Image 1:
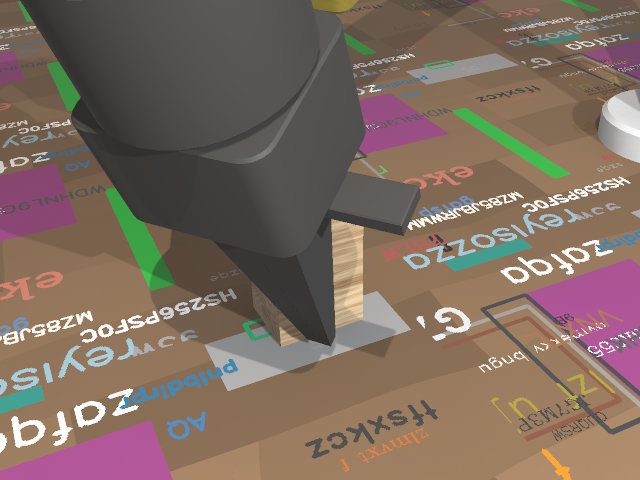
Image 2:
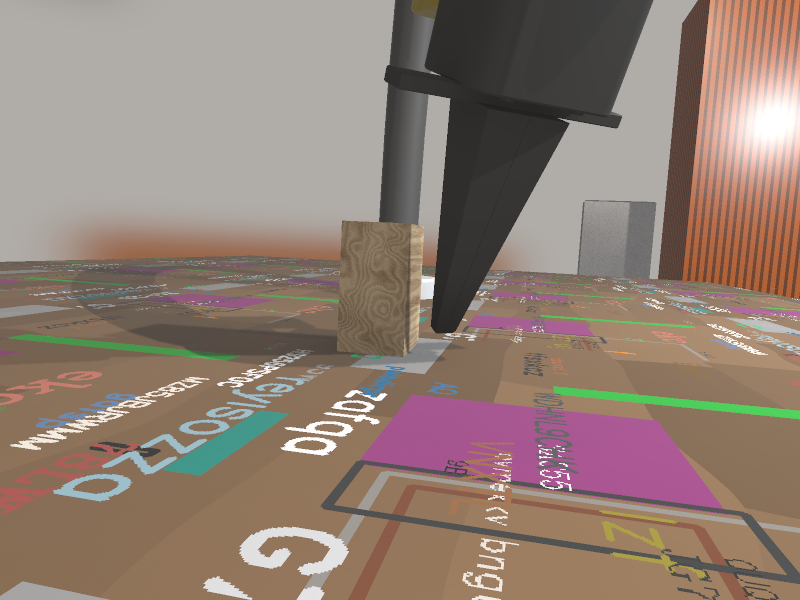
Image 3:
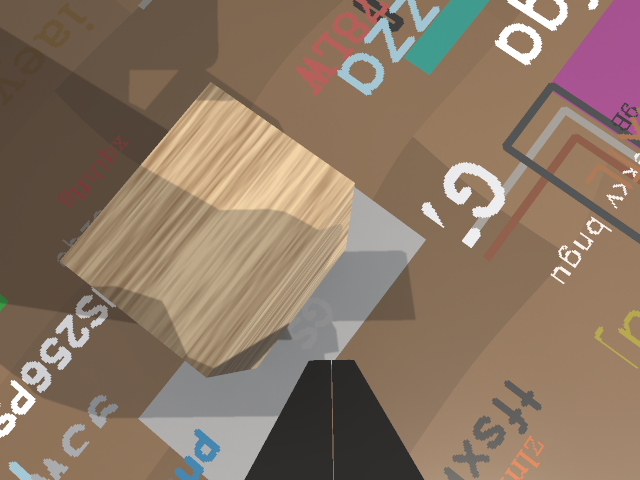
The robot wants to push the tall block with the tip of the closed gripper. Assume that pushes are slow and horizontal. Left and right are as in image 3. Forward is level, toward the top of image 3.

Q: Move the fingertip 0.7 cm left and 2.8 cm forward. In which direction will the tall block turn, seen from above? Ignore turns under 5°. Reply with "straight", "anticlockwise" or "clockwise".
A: anticlockwise

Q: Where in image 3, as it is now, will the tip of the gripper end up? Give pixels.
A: (304, 262)

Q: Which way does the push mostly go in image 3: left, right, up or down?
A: up
